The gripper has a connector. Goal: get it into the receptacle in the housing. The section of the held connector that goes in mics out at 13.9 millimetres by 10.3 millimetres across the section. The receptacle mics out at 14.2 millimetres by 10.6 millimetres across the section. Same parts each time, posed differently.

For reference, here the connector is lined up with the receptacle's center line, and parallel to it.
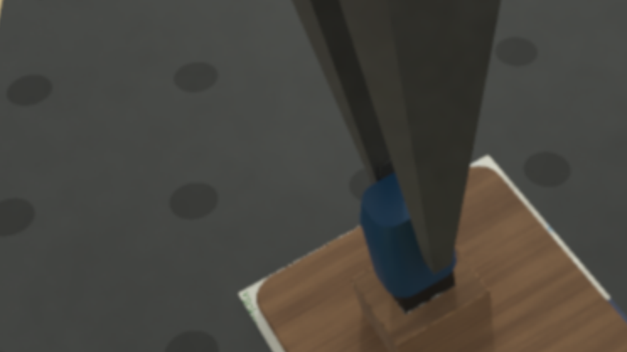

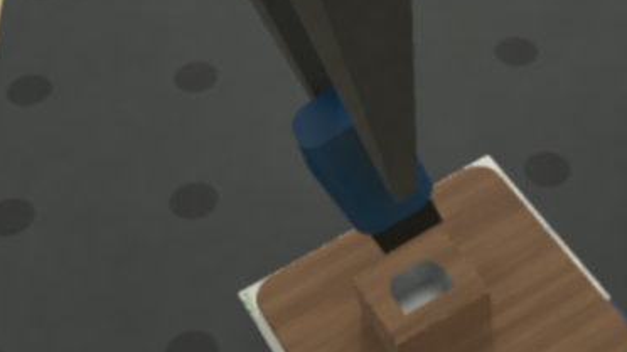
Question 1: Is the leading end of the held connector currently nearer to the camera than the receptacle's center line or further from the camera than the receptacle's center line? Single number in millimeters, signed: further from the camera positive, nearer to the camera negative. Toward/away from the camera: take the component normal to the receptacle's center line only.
-0.1
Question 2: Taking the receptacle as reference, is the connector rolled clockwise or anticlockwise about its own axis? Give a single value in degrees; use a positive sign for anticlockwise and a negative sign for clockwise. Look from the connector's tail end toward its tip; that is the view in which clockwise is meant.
-10
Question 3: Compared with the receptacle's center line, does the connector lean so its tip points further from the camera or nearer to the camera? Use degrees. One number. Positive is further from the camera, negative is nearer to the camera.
-5
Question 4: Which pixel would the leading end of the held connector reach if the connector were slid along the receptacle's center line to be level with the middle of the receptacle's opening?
(419, 284)
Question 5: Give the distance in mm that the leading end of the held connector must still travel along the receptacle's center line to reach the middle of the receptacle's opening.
24.7 mm

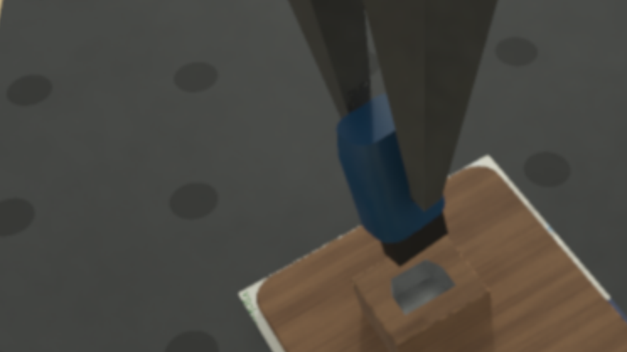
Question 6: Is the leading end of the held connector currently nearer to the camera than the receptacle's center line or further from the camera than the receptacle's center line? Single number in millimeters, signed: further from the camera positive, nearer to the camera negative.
4.7
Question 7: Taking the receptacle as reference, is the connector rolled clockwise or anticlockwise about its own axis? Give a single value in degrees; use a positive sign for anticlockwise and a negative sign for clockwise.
8
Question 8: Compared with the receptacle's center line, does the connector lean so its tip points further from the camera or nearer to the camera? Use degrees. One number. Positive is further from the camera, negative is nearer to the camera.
-11
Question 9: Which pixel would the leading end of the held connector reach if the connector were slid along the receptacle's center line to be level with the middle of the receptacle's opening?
(416, 268)
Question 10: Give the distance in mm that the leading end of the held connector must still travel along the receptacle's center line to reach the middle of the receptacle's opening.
11.6 mm

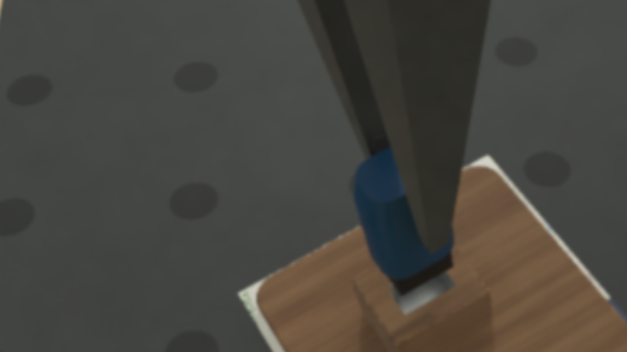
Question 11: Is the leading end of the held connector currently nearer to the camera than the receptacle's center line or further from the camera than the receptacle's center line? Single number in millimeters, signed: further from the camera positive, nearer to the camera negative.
0.0
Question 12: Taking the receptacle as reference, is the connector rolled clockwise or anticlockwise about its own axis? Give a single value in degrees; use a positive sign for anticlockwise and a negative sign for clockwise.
0
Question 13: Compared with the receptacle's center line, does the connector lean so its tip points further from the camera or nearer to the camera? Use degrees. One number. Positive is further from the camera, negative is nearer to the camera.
0
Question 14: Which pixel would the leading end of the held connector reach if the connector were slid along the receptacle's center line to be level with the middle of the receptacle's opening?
(419, 284)
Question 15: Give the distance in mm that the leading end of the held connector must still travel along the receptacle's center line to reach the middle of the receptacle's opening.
7.6 mm
